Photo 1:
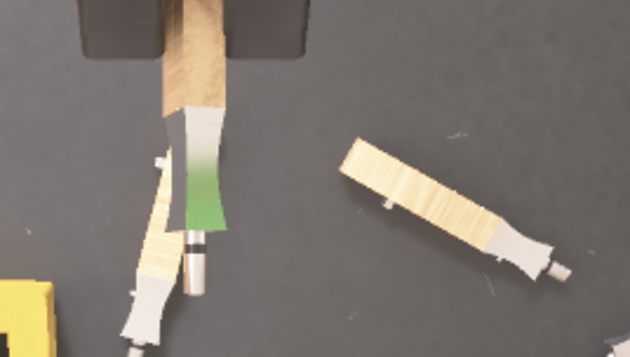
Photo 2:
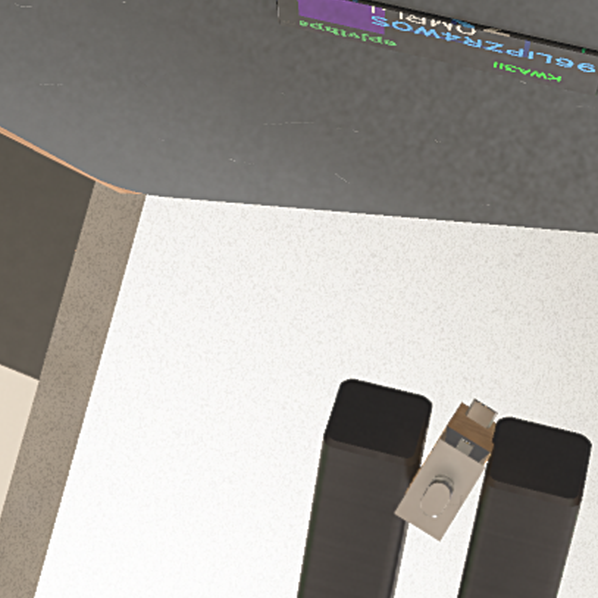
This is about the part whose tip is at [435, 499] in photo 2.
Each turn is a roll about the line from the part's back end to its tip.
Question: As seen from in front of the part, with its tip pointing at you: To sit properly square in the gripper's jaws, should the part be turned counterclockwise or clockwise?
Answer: Counterclockwise
